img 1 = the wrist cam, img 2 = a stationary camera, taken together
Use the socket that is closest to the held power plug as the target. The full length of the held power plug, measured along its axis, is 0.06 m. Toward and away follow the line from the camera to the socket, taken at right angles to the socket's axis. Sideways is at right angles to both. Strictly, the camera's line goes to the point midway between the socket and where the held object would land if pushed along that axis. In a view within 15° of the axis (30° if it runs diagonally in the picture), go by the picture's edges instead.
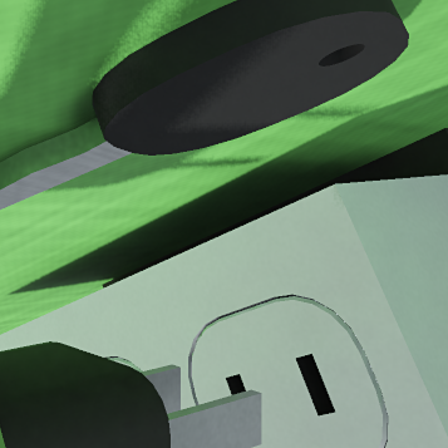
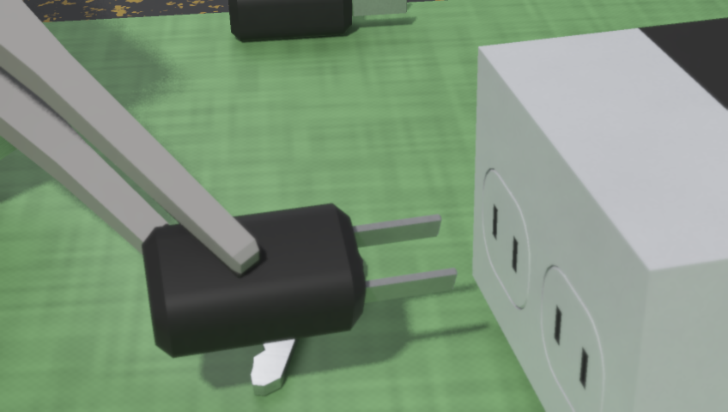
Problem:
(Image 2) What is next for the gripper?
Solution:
Turn the held power plug 26° anticlockwise, as seen from its tail end. Move the held power plug 1.0 mm toward the top of the picture and 0.7 mm nearer to the camera. Then push it straight in.
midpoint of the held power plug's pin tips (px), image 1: [216, 401]
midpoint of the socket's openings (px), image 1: [277, 393]
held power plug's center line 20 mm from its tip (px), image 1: [104, 433]
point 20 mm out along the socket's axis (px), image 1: [178, 423]
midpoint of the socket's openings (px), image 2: [504, 238]
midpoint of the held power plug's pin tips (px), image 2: [447, 251]
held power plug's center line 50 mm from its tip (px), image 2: [198, 287]
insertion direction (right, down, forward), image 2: [0.98, -0.13, 0.17]
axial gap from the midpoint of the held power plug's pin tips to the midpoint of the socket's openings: 12.1 mm
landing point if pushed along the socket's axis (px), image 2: [504, 243]
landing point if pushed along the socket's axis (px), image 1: [273, 385]
